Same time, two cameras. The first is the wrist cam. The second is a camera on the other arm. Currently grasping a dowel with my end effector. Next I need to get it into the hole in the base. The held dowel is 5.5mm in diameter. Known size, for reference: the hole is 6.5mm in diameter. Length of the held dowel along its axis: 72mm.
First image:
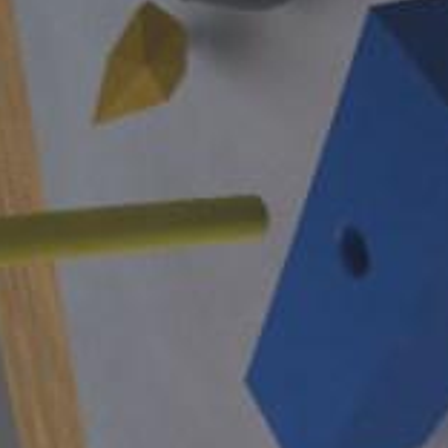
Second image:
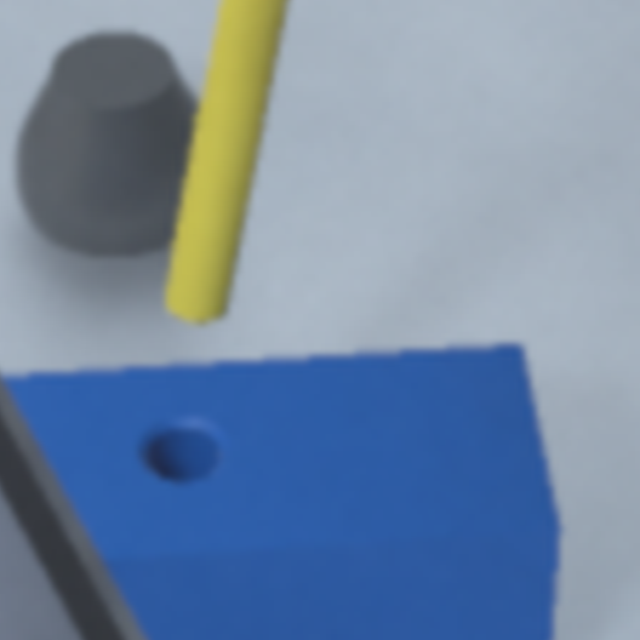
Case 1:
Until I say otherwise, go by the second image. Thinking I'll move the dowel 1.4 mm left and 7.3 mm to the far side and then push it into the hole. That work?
No. That move goes the wrong way. Tilt the dowel's rear end 10° left and 7° to the near side, pivoting on its tip. Move the dowel 1.4 mm left and 7.3 mm to the near side. Then guide it straight in.
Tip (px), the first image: (259, 216)
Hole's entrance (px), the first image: (351, 249)
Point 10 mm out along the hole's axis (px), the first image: (280, 272)
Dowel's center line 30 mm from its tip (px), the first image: (20, 239)
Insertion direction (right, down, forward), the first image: [0.91, -0.34, 0.23]
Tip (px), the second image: (195, 309)
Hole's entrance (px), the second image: (183, 448)
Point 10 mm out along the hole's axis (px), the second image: (180, 363)
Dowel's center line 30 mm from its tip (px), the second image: (253, 8)
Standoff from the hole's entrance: 9.3 mm
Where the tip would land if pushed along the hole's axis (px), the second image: (198, 388)
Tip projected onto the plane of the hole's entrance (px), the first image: (325, 197)
